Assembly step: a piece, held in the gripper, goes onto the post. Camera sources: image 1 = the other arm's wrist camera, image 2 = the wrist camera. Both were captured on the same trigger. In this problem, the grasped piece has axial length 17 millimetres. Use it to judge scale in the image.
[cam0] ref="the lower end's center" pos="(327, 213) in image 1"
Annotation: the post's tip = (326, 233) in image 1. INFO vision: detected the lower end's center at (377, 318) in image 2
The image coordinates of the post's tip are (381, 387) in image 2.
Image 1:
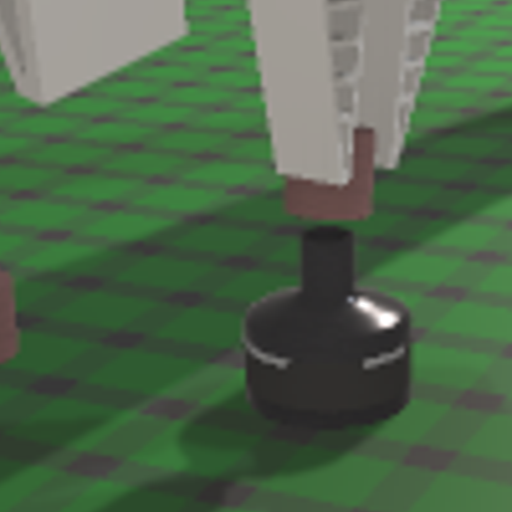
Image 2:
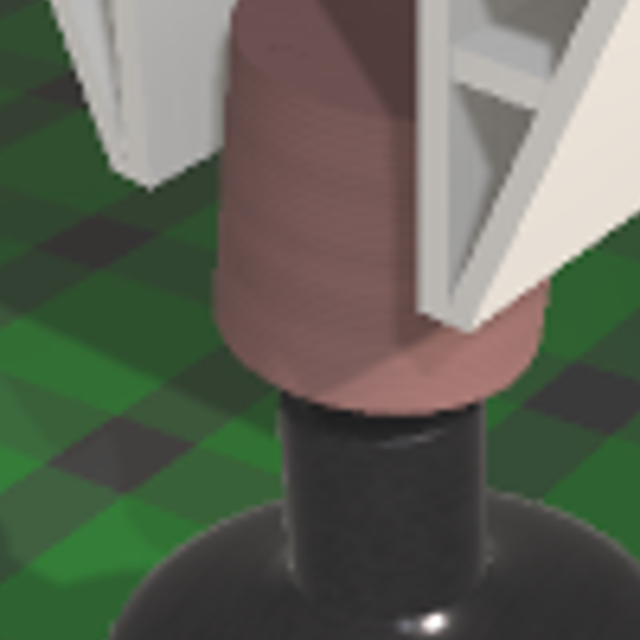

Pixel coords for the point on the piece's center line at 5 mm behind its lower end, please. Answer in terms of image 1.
(328, 188)

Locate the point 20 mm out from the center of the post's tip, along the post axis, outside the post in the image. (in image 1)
(325, 135)

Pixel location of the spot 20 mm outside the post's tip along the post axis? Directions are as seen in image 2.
(365, 35)

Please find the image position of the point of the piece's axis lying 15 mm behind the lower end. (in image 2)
(405, 64)

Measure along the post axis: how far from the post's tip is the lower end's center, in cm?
0.4 cm

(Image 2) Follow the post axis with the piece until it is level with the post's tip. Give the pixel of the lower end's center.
(380, 388)

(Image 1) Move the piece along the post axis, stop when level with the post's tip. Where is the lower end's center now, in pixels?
(327, 233)

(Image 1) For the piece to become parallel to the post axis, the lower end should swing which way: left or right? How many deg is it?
right, 4°

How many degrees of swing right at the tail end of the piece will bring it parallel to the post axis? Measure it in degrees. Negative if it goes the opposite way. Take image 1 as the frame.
-4

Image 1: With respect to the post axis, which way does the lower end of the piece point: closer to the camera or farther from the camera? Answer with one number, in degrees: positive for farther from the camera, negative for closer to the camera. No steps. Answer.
-8

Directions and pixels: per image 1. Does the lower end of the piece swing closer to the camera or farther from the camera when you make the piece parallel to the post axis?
farther

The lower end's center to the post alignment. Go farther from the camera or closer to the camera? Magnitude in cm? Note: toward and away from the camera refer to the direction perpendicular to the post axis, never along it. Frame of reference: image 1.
0.0 cm

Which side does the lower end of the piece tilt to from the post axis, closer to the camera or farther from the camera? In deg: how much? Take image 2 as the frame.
farther, 6°

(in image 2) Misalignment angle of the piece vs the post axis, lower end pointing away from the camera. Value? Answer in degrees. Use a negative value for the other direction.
6
